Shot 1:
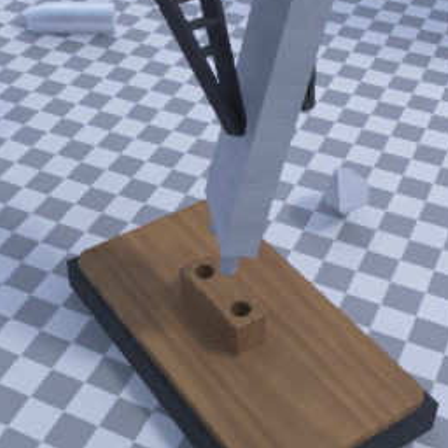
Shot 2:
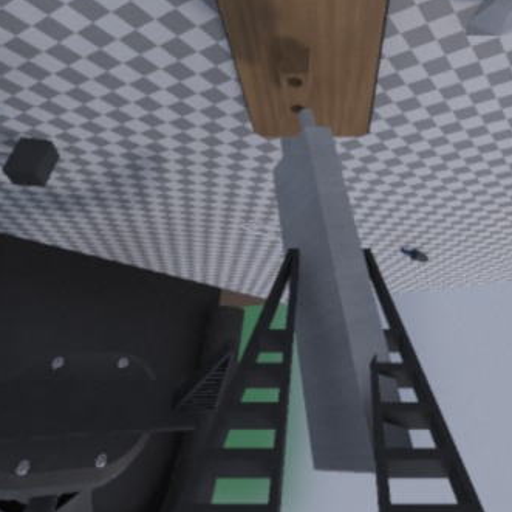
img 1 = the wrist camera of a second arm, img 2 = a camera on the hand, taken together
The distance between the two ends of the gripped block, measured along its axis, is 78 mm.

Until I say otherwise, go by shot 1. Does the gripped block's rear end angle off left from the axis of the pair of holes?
No
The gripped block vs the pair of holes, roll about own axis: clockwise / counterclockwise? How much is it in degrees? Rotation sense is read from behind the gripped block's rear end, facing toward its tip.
26° clockwise
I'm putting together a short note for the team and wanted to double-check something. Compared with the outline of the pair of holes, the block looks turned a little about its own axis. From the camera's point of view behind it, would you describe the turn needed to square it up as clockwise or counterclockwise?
Counterclockwise
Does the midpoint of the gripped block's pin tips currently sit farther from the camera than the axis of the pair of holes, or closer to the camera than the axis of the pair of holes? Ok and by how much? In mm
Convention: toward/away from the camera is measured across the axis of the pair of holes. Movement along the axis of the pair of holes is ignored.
2 mm farther
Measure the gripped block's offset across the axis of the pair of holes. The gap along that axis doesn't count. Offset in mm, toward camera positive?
-2 mm
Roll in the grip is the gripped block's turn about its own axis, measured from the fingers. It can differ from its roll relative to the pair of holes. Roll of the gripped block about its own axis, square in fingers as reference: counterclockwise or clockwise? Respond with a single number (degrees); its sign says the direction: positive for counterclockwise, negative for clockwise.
-26
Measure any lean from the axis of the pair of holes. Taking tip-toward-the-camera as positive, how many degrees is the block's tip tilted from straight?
7 degrees
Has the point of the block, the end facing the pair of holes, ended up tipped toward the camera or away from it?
Toward the camera
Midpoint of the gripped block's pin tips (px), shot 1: (221, 251)
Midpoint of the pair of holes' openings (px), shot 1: (221, 289)
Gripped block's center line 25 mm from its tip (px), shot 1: (243, 170)
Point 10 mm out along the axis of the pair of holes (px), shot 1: (222, 261)
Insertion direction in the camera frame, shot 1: [0.02, 0.79, 0.61]
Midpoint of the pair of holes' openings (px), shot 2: (295, 96)
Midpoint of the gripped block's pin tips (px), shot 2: (295, 124)
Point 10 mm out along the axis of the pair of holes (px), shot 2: (294, 121)
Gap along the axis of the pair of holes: 12 mm
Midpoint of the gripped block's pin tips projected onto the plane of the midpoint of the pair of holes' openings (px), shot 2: (297, 94)
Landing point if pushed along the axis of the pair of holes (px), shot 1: (220, 284)
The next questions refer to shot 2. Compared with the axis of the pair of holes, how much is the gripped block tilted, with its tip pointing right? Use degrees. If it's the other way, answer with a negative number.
-13
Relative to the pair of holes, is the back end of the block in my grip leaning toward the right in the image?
Yes
